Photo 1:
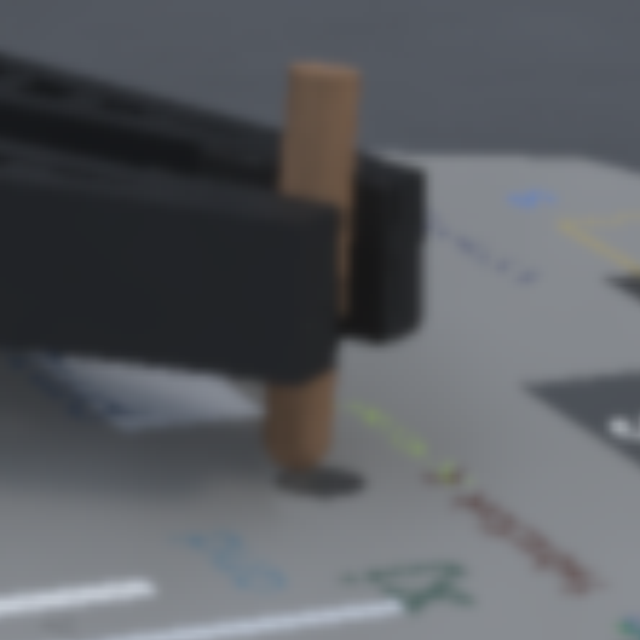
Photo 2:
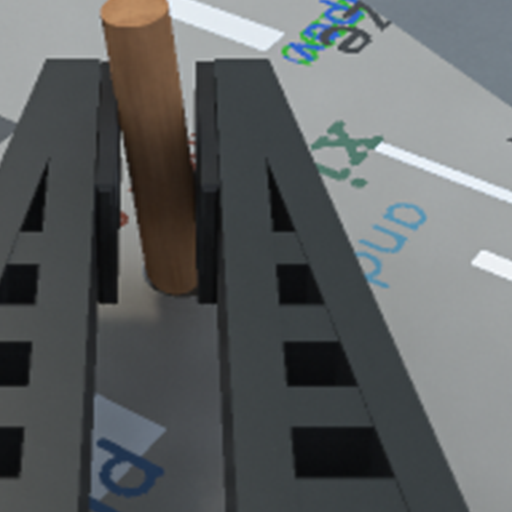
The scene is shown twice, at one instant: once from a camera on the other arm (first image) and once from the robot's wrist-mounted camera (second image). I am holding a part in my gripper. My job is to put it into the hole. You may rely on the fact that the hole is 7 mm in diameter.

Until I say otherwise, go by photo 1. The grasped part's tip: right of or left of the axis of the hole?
Left
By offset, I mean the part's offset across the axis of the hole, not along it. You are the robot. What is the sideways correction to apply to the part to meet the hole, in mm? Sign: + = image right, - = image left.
+2.0 mm
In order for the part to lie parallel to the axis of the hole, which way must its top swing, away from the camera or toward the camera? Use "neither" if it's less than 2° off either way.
Toward
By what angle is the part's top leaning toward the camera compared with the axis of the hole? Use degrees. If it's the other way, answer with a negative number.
-6.4
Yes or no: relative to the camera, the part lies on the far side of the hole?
Yes
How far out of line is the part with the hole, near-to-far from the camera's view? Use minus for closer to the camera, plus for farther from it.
+1.5 mm
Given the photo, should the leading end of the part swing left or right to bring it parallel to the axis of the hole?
Right
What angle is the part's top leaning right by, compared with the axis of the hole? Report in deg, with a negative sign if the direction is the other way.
3.5
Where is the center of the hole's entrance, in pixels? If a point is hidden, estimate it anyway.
(320, 482)
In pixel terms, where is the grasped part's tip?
(294, 469)
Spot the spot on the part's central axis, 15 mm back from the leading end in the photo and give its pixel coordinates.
(310, 262)
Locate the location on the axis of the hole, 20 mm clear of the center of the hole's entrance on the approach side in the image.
(325, 207)
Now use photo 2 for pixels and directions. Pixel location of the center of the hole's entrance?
(182, 270)
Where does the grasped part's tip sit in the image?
(179, 285)
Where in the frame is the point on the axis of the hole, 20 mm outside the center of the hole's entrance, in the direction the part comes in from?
(184, 81)
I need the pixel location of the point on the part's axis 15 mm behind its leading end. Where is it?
(157, 147)
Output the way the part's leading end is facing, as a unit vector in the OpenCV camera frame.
[0.13, 0.79, 0.61]
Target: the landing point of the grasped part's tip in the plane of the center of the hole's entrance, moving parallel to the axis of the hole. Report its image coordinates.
(179, 289)
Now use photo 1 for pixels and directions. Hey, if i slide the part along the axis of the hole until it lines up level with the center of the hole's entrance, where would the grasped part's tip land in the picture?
(294, 474)
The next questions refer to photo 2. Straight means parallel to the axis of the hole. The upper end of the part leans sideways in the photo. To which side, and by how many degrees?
Left, 7.3°
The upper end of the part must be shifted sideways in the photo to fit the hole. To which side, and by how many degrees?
Right, 7.3°
